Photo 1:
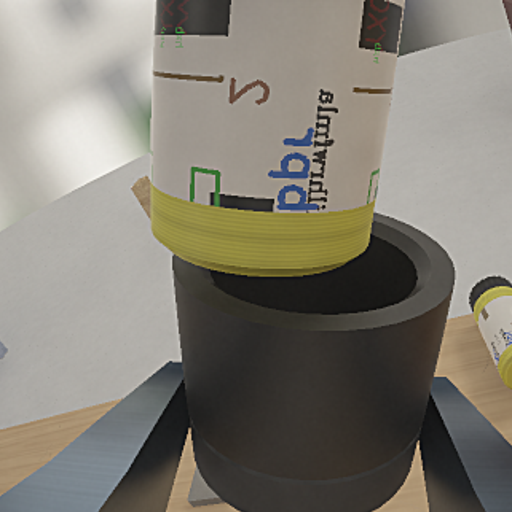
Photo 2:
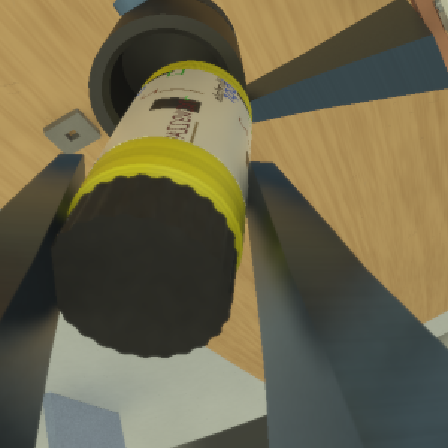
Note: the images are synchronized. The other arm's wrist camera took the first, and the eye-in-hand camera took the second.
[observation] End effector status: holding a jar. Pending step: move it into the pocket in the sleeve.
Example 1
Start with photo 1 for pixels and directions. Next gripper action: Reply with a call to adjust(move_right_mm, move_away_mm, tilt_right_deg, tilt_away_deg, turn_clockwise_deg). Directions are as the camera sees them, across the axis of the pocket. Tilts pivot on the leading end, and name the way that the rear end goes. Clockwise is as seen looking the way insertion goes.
adjust(8.7, 3.6, -4, -4, 0)
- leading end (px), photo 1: (259, 238)
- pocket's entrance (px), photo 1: (314, 252)
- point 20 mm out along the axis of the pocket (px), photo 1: (320, 133)
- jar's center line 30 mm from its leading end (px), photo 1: (276, 41)
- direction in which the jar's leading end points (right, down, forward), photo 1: [-0.09, 0.82, 0.57]
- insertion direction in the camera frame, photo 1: [-0.03, 0.78, 0.63]
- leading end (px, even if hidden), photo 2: (194, 114)
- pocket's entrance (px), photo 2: (166, 92)
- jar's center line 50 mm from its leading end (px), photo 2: (163, 210)
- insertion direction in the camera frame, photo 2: [0.10, -0.48, 0.87]
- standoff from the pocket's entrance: 3.9 mm
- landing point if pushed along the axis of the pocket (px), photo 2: (194, 109)
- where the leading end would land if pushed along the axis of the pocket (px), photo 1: (259, 260)

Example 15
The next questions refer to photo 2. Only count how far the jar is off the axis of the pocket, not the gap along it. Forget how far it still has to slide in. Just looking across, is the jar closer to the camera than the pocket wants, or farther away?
farther away

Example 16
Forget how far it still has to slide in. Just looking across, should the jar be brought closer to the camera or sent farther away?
closer
